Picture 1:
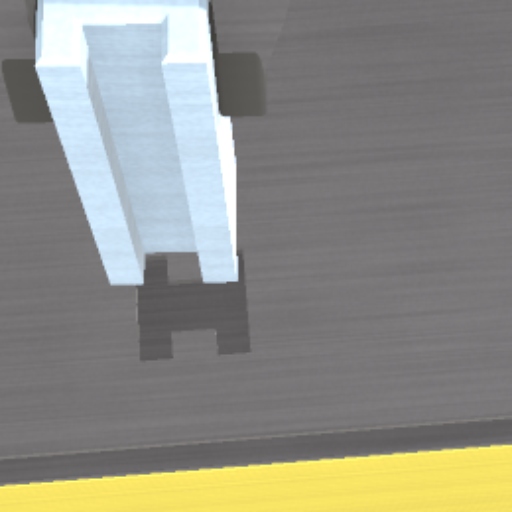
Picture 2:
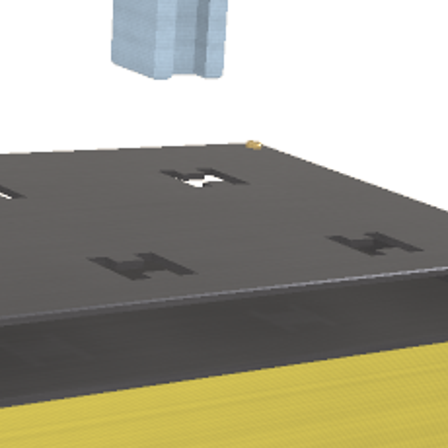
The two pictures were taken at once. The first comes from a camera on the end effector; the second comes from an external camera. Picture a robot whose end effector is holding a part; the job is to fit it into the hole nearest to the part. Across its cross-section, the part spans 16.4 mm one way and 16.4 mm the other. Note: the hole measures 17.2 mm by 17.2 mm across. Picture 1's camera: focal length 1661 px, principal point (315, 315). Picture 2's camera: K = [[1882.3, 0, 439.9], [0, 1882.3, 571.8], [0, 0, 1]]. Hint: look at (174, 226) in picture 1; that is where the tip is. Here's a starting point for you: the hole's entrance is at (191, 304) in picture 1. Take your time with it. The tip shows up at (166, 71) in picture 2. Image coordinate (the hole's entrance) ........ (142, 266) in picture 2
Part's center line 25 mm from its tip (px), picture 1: (156, 146)
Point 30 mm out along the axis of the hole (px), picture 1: (179, 232)
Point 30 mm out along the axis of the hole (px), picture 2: (151, 125)
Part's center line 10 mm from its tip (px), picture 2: (169, 21)
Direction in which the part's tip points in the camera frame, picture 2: [-0.12, 0.91, 0.40]
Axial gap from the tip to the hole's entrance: 42 mm
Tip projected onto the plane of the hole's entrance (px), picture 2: (152, 271)
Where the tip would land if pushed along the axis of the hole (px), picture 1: (192, 328)
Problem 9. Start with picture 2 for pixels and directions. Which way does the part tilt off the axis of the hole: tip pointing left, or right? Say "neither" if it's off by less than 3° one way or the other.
neither
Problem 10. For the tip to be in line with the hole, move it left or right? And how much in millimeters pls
2 mm left
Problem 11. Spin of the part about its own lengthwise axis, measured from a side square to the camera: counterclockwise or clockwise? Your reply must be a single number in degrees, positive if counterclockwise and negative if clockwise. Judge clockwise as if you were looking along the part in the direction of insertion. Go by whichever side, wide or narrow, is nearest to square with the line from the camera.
33
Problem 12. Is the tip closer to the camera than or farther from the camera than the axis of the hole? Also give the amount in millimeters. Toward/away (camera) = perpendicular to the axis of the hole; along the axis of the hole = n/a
3 mm closer
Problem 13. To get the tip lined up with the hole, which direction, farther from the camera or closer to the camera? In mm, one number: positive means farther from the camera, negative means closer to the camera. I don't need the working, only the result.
3
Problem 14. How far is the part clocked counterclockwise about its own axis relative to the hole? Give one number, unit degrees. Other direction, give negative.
-4
